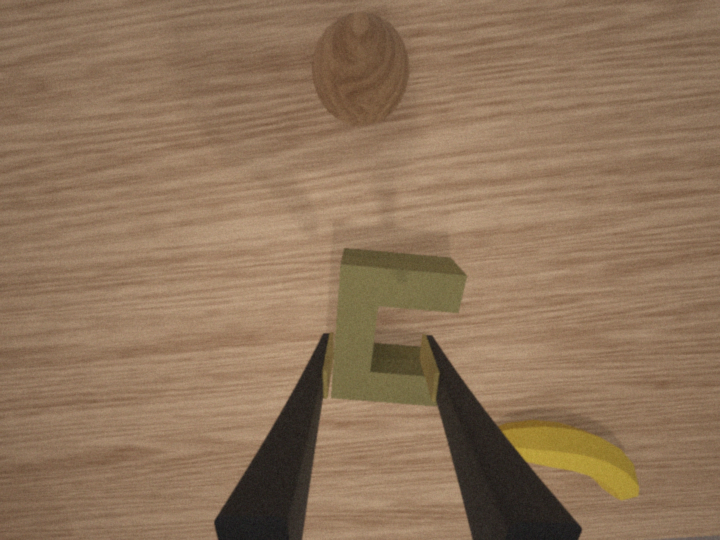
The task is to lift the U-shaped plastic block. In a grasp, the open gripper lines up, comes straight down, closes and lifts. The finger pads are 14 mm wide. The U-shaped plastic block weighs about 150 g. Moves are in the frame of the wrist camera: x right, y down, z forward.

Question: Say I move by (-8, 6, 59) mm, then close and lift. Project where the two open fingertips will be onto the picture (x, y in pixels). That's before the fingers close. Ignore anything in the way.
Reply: (329, 331) and (391, 333)

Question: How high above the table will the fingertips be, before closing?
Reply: 23 mm

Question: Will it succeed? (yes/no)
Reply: yes
